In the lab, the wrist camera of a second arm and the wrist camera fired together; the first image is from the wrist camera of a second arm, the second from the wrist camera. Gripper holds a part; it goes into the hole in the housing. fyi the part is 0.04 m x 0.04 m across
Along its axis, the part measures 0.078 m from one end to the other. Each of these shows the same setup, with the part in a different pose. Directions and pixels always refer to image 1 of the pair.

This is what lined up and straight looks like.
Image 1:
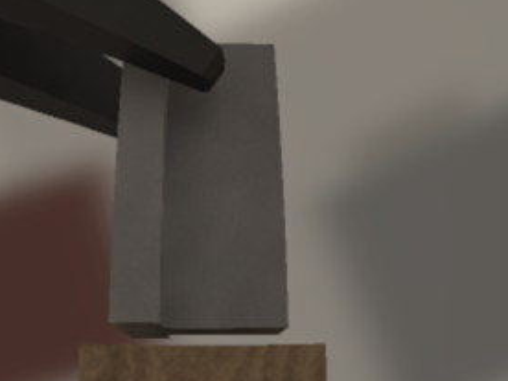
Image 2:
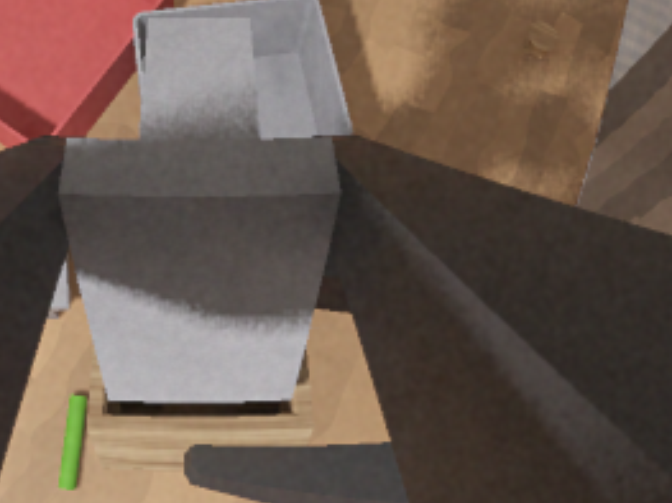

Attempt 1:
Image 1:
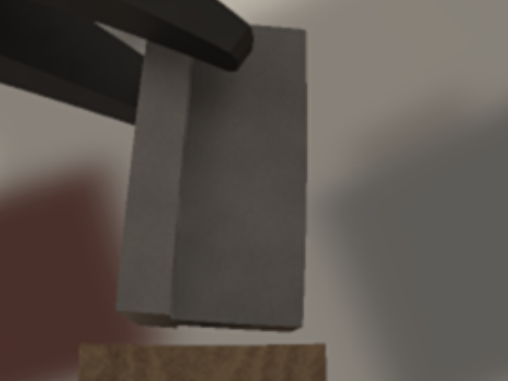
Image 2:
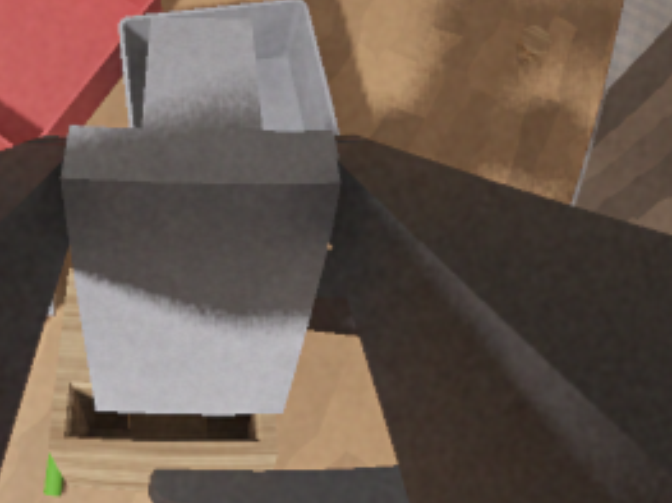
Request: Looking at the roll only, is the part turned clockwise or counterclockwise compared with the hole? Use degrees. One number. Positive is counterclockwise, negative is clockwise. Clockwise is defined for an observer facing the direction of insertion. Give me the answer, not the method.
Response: 0
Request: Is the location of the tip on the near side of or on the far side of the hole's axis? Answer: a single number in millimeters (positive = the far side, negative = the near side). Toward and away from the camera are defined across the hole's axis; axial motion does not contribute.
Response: -6.0
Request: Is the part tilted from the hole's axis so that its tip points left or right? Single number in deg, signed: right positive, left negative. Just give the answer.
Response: -4
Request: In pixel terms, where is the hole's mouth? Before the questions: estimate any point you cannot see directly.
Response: x=202, y=352
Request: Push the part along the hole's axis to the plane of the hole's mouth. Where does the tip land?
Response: x=212, y=351

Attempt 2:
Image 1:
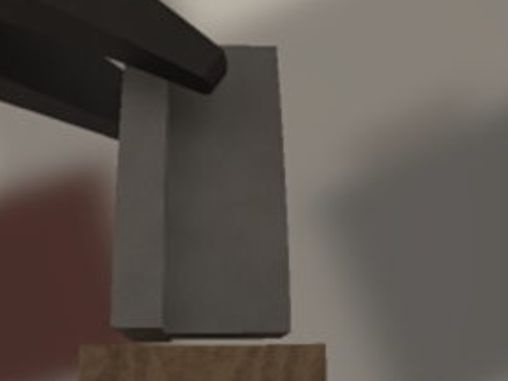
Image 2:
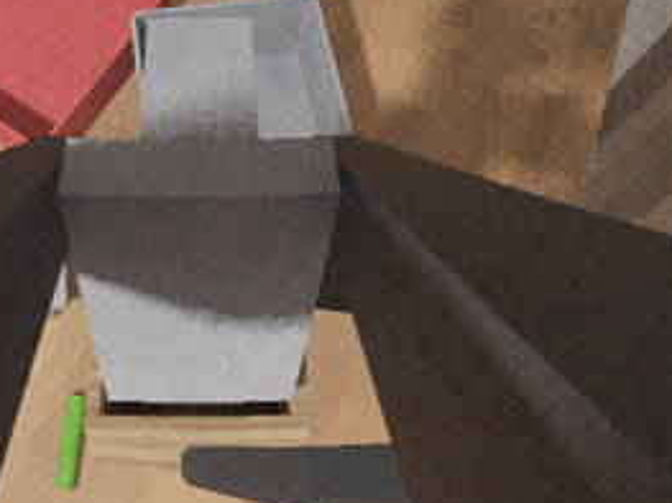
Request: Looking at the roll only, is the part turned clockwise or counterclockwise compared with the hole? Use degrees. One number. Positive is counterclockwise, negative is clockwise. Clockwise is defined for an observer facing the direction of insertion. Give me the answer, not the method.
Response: 0
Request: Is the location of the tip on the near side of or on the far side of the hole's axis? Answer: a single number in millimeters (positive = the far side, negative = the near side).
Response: -0.6
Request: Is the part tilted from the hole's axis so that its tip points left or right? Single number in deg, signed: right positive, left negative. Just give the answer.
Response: 0
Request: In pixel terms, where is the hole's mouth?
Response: x=202, y=352
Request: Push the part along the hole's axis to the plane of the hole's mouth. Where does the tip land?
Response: x=204, y=352

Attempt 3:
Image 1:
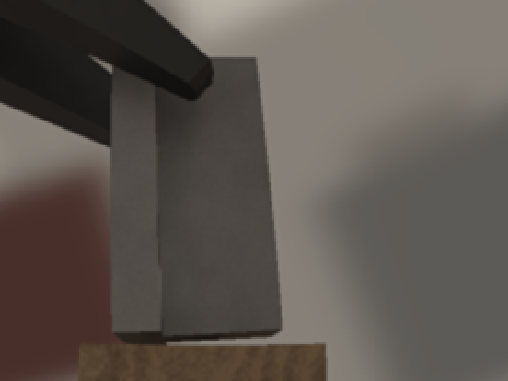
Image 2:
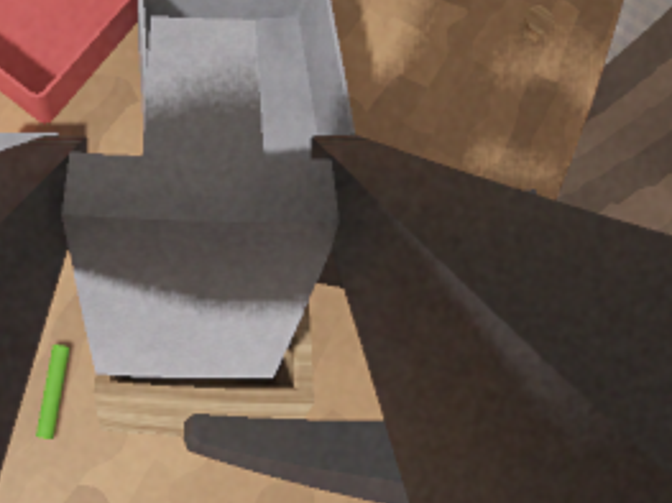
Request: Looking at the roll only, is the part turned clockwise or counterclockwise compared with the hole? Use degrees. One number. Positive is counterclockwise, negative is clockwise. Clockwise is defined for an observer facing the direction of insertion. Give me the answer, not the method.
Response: 2
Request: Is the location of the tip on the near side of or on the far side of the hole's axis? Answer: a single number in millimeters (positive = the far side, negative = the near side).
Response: 5.5
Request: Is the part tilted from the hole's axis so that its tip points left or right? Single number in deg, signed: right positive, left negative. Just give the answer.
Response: 3
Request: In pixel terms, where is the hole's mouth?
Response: x=202, y=352
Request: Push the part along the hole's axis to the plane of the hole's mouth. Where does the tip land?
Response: x=200, y=353

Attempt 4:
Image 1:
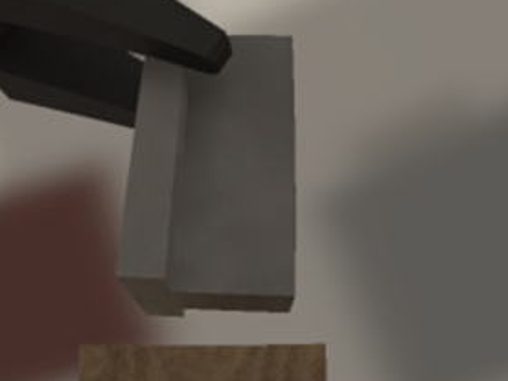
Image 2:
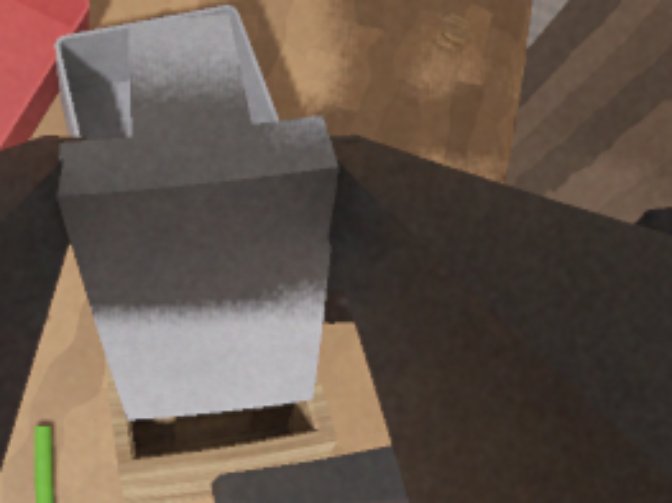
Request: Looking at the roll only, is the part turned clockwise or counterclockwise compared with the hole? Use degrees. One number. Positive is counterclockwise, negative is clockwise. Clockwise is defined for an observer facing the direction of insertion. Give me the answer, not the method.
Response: -4
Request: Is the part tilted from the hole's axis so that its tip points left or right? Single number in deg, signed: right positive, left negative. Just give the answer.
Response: -4
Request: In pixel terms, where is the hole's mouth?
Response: x=202, y=352
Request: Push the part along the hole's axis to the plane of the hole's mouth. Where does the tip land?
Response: x=212, y=352

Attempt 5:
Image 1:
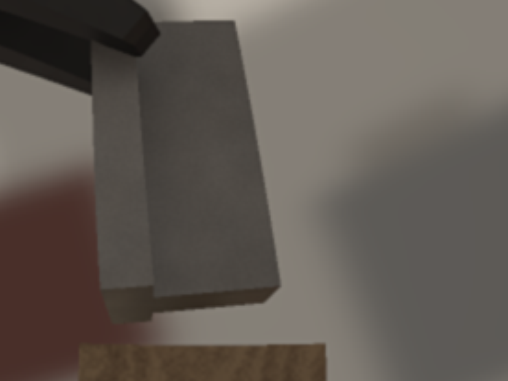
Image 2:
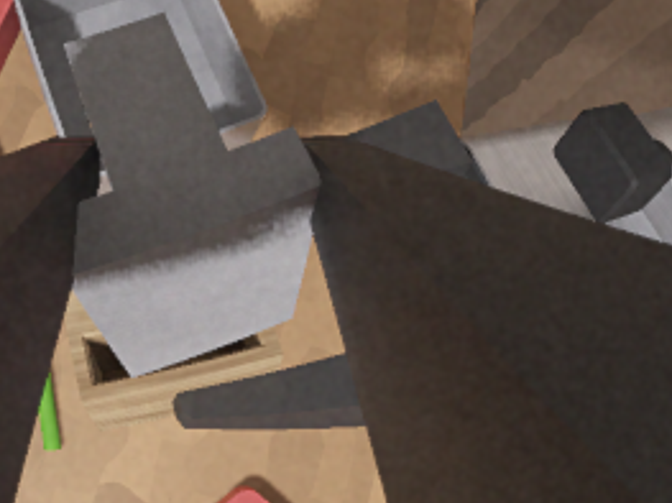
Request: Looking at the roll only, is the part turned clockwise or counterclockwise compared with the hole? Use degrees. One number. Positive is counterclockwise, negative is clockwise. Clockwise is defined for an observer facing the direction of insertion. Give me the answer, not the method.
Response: 6
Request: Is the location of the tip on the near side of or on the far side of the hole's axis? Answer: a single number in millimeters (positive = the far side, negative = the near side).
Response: -6.1
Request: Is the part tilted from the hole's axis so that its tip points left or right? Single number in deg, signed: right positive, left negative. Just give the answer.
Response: 6
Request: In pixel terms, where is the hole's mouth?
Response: x=202, y=352
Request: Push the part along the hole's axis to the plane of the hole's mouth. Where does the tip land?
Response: x=190, y=351
